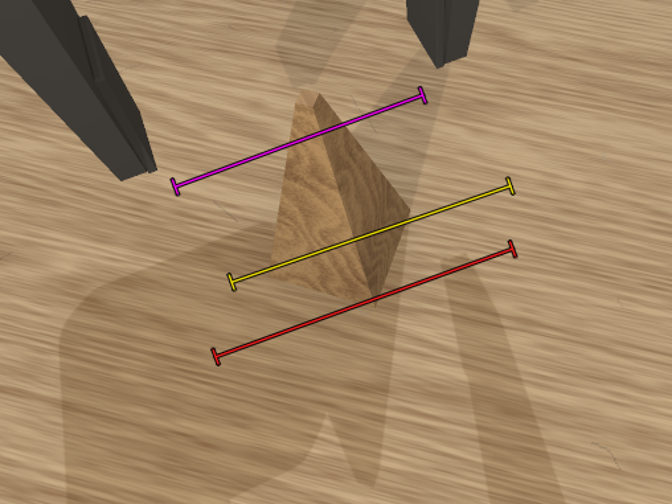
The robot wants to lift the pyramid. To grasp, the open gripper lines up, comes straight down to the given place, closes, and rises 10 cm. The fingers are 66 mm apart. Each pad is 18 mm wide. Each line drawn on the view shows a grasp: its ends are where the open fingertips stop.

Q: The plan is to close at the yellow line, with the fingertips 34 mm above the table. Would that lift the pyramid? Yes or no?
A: No
